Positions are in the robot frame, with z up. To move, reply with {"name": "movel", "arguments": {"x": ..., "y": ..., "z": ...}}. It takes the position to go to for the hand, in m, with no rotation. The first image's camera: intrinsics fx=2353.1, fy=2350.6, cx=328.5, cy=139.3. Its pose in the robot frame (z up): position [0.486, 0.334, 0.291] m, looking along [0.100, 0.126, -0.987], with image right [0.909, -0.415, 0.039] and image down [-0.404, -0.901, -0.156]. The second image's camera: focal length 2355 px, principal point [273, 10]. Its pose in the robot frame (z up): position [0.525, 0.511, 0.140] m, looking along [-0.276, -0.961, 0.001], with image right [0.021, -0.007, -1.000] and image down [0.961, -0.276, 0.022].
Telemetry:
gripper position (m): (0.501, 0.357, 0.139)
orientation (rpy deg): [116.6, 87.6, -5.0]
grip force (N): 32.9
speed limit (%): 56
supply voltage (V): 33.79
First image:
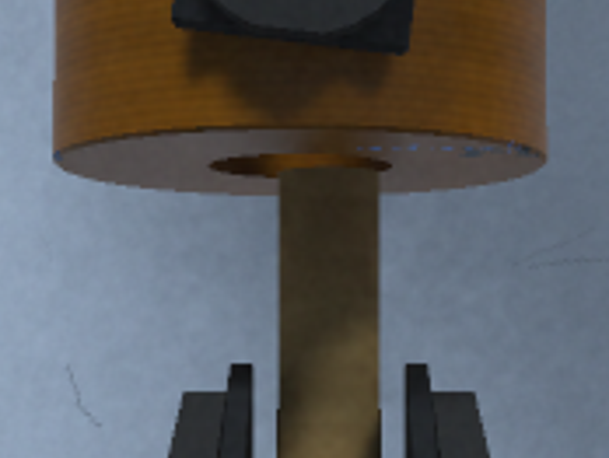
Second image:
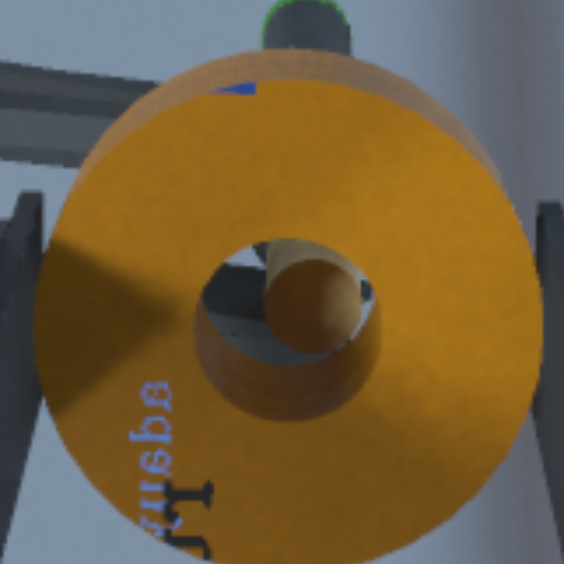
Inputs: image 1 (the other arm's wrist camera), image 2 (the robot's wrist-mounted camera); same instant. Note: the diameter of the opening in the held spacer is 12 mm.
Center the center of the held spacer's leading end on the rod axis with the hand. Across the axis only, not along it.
{"name": "movel", "arguments": {"x": 0.503, "y": 0.356, "z": 0.137}}

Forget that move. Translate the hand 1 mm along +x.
{"name": "movel", "arguments": {"x": 0.502, "y": 0.357, "z": 0.139}}
